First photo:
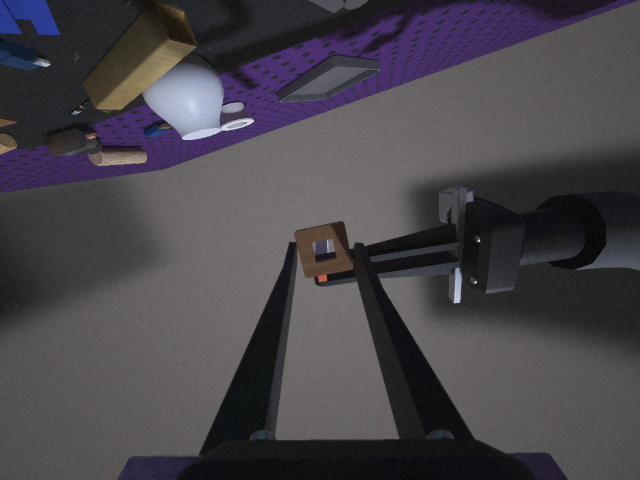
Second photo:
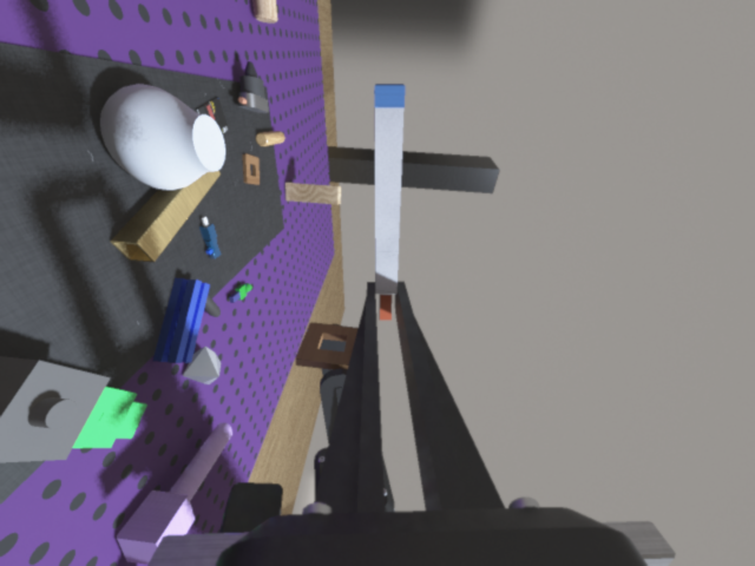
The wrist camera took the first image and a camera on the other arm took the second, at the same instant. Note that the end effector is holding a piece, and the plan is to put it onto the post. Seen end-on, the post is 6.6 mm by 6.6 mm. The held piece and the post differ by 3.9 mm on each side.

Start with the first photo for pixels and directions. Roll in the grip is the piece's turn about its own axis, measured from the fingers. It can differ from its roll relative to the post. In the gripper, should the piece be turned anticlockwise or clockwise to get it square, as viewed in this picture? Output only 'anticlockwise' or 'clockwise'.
clockwise
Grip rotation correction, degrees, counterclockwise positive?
-13.8°
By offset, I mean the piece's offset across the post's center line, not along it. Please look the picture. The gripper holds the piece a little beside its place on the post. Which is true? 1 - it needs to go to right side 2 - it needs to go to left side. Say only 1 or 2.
2
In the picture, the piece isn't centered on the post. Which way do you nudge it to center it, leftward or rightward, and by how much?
Leftward, 1.5 mm
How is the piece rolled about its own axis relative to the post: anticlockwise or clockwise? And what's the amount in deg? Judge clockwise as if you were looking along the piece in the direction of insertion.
3.0 deg anticlockwise
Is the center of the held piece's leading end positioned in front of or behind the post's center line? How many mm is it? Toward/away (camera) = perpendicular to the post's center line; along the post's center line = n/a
30.2 mm in front
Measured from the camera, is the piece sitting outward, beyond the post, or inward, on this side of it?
Inward
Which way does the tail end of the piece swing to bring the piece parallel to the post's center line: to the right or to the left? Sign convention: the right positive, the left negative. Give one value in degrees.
+0.9
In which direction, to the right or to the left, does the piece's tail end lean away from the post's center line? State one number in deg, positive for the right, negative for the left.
-0.9
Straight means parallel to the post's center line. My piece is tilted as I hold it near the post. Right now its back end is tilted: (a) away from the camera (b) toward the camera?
b
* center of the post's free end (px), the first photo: (322, 278)
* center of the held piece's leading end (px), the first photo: (324, 249)
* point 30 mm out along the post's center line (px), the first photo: (322, 302)
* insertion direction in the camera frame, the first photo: [0.01, -0.38, 0.92]
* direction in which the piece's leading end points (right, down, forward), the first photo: [0.03, -0.27, 0.96]
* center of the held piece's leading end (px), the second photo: (333, 341)
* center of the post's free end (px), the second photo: (385, 317)
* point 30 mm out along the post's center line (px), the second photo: (384, 358)
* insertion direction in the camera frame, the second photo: [0.00, -0.89, -0.45]
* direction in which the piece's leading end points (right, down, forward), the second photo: [0.12, -0.89, -0.44]
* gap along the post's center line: 11.8 mm
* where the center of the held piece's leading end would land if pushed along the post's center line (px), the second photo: (331, 324)
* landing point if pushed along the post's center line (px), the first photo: (324, 242)
